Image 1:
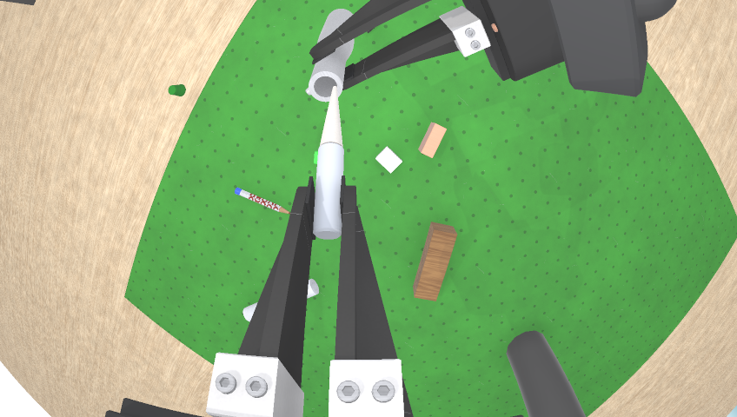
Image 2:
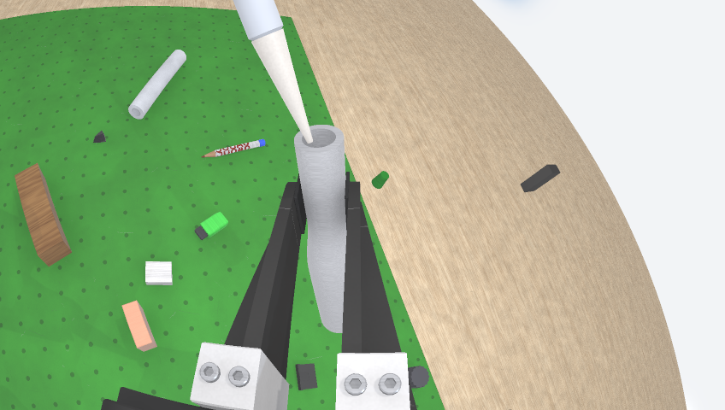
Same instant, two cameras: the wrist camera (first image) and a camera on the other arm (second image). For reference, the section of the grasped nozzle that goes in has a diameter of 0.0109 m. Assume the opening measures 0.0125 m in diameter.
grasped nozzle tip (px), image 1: [334, 87]
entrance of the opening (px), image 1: [325, 86]
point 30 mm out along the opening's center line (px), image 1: [319, 114]
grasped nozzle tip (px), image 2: [310, 141]
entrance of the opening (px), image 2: [318, 137]
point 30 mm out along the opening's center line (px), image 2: [311, 59]
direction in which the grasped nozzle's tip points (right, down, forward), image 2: [0.29, 0.78, 0.55]
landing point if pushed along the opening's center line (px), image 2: [310, 144]
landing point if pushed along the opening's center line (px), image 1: [335, 86]
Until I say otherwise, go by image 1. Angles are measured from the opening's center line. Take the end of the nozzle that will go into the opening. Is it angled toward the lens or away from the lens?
Toward the lens
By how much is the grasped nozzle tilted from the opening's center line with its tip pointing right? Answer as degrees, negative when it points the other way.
-4
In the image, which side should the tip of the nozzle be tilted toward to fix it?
Right
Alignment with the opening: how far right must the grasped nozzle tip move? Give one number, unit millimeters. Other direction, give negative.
-4.9
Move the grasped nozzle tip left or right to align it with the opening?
left
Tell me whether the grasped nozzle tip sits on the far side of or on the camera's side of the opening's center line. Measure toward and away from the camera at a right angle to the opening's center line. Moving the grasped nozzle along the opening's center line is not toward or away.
camera's side
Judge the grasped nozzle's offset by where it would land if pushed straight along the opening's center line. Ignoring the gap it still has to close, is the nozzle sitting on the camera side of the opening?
Yes
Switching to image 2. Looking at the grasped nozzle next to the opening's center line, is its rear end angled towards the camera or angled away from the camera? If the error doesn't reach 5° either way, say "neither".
away
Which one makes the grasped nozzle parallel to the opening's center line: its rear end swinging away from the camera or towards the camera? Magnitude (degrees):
13° towards
